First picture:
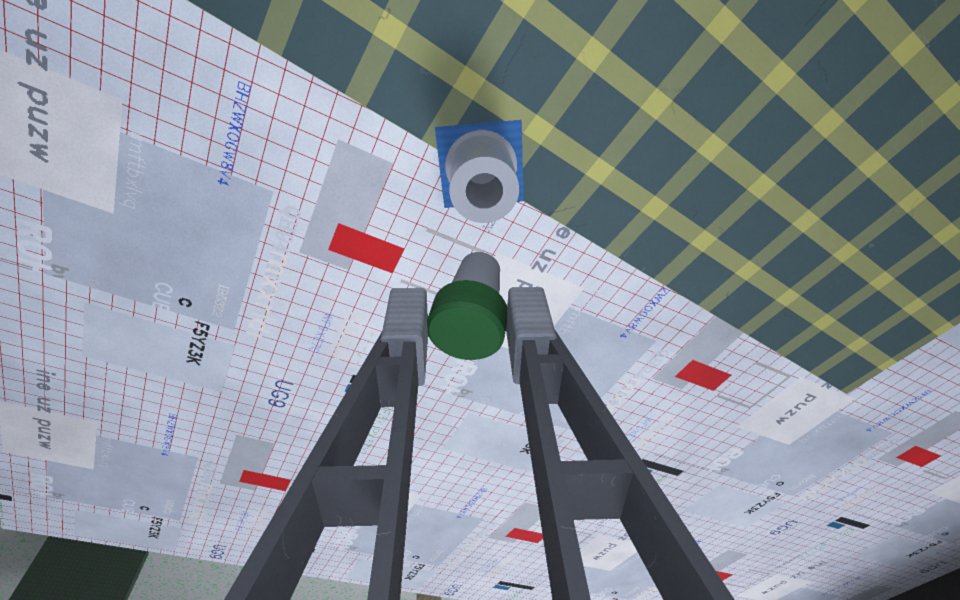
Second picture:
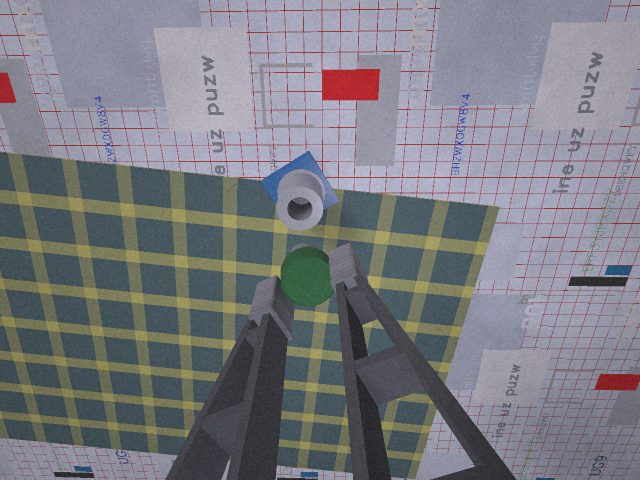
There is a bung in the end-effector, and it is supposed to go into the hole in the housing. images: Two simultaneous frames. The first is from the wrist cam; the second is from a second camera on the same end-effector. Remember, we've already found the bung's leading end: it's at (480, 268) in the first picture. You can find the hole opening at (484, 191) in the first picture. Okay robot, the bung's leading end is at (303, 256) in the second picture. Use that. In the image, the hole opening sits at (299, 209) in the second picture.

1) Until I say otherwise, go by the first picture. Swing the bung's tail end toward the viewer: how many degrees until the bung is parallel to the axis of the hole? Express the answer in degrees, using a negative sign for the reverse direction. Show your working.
Leading end at (480, 268)
20 mm back along its center line: (469, 315)
If it were straight, that would be at (483, 308)
The difference has a component of 5.9 px away from the viewer
At about 3.26 px/mm, that's 5.9 / 3.26 = 1.8 mm
Its tail end leans asin(1.8 / 20) = 5° that way, so its leading end points toward the viewer
So: 5
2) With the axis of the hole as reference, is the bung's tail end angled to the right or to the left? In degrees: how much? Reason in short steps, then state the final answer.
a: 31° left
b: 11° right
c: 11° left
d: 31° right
Leading end at (480, 268)
20 mm back along its center line: (469, 315)
If it were straight, that would be at (483, 308)
The difference has a component of 15.3 px to the left
At about 3.98 px/mm, that's 15.3 / 3.98 = 3.8 mm
Its tail end leans asin(3.8 / 20) = 11° that way, so its leading end points to the right
So: c
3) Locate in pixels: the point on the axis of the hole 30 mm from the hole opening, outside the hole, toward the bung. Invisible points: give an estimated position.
(488, 225)
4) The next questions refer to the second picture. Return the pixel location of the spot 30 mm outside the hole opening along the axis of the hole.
(297, 231)
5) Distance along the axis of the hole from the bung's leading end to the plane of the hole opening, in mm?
57.7 mm
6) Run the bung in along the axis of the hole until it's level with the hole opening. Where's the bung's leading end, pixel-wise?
(305, 206)
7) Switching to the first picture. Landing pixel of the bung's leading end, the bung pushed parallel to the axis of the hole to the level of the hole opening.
(474, 191)
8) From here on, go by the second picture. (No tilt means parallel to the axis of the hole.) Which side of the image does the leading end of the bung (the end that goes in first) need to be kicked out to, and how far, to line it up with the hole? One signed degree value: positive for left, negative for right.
-5°
